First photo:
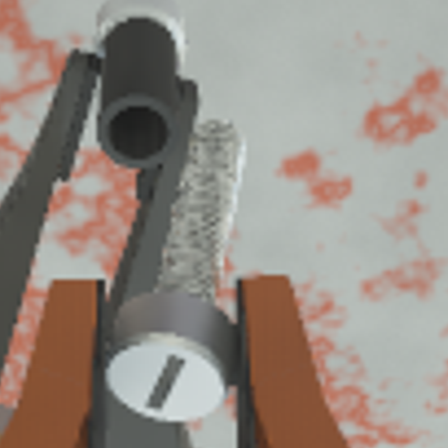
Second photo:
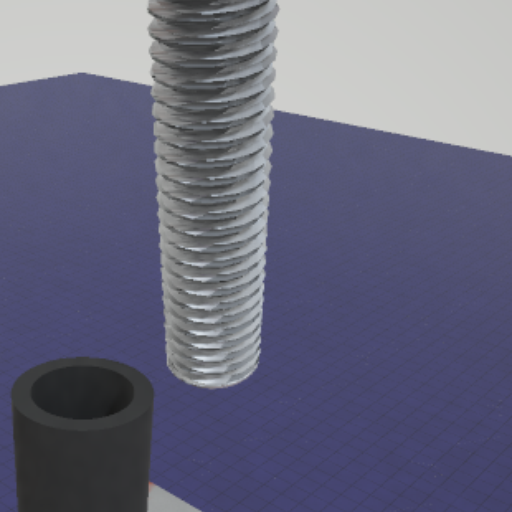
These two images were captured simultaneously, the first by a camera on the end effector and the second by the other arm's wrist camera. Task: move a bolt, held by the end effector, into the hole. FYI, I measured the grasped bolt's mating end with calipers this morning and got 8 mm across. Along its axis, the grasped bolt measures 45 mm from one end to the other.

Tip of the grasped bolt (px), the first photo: [219, 140]
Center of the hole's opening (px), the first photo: [138, 132]
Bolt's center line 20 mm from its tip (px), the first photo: [198, 237]
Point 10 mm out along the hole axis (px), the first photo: [137, 169]
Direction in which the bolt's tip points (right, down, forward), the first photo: [0.24, -0.64, 0.73]
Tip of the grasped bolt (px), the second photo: [212, 359]
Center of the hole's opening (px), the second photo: [82, 391]
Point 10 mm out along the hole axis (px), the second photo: [82, 278]
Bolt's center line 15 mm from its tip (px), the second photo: [212, 201]
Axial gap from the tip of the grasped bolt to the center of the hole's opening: 1.4 mm
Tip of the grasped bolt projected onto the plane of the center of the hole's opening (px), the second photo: [211, 373]
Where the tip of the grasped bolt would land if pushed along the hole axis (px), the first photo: [218, 135]

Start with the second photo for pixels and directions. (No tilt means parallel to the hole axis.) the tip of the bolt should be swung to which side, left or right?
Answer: left

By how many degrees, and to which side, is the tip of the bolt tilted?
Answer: 6° to the right

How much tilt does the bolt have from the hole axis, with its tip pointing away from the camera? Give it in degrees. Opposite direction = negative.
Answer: 13

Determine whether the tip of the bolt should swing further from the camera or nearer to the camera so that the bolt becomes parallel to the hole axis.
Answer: Nearer

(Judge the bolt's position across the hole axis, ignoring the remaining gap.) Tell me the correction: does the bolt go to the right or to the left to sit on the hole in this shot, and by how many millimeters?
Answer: To the left, 10.8 millimeters

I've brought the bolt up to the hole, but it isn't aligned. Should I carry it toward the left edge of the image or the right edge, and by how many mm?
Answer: The left edge, 10.8 mm

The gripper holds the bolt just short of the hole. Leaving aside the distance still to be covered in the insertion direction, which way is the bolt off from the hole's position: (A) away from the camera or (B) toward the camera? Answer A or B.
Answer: A
